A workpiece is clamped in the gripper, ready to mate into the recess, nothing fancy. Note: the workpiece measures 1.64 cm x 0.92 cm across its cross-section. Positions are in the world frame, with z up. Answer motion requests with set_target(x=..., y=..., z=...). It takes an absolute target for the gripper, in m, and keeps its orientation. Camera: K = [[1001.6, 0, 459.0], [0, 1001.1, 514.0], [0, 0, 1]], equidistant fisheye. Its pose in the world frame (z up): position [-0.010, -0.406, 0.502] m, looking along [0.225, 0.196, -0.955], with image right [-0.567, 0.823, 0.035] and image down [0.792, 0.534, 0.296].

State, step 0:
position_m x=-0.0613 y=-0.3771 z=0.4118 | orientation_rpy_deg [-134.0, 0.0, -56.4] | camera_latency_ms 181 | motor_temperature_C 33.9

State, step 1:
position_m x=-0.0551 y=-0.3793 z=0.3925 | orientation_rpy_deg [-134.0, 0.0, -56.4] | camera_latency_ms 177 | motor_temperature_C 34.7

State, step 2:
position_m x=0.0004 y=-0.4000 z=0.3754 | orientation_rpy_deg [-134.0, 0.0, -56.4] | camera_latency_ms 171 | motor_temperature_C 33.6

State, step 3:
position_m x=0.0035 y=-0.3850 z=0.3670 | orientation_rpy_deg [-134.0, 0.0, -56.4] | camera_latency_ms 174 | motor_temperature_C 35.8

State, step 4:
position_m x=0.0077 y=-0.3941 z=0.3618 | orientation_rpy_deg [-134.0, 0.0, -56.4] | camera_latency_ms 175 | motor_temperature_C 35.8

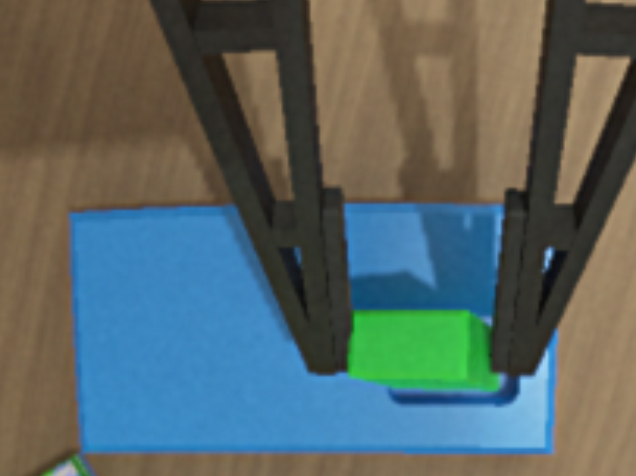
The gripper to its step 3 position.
set_target(x=0.0035, y=-0.3850, z=0.3670)
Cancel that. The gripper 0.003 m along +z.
set_target(x=0.0077, y=-0.3941, z=0.3648)
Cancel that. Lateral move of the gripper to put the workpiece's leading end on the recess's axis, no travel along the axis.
set_target(x=0.0083, y=-0.3925, z=0.3618)
